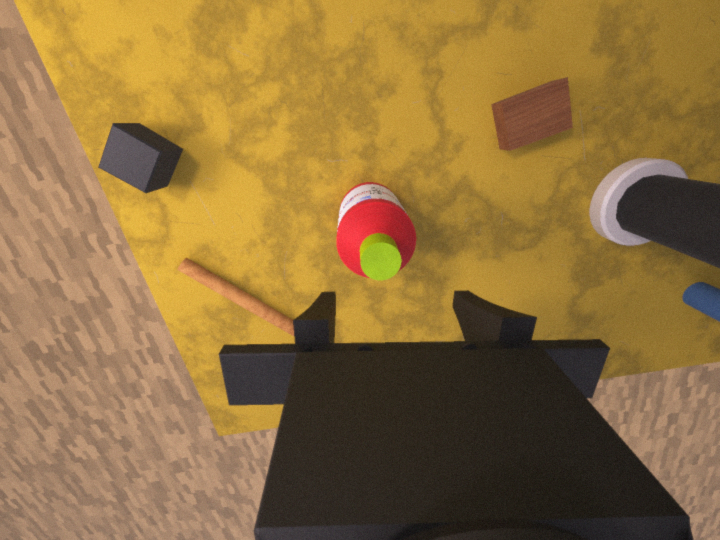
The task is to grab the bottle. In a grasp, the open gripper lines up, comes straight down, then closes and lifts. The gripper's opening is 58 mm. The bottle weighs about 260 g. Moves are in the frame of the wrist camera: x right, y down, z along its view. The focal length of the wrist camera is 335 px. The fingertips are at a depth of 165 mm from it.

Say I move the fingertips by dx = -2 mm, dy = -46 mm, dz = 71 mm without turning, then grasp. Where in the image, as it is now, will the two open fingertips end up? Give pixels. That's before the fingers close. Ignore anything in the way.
[340, 224] and [422, 224]

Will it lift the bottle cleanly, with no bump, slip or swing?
No.

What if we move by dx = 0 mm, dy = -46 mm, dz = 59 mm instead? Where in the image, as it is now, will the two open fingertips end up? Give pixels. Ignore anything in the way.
[342, 222] and [428, 221]

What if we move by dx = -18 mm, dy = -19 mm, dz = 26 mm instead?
[307, 262] and [408, 262]

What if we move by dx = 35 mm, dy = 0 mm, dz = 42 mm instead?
[397, 293] and [491, 292]

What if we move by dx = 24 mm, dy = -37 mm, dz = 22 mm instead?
[381, 229] and [484, 228]
